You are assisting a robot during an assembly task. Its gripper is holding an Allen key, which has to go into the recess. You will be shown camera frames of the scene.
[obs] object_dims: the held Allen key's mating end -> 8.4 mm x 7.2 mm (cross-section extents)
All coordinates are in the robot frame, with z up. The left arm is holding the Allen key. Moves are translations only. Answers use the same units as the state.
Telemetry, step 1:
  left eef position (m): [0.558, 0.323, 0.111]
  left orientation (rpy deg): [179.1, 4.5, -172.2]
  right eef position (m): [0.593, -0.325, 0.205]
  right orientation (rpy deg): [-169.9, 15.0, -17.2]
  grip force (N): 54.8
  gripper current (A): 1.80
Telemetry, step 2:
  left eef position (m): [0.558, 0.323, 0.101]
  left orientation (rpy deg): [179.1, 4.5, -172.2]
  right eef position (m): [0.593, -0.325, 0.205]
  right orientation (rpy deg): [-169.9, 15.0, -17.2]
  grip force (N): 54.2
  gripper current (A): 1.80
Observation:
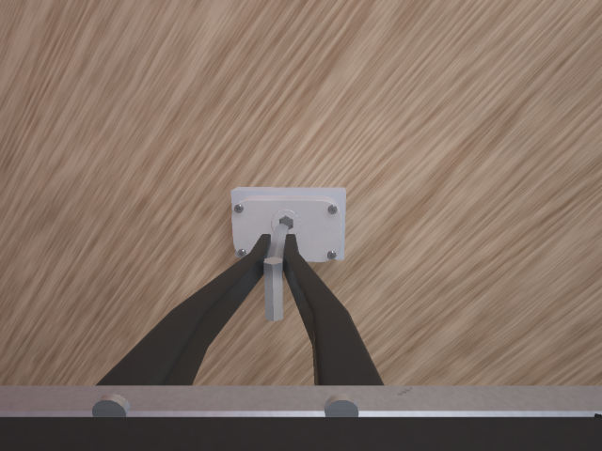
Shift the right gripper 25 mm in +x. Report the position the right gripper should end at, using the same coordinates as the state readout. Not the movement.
[0.618, -0.325, 0.205]
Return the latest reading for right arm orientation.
[-169.9, 15.0, -17.2]
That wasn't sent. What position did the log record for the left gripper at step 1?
[0.558, 0.323, 0.111]
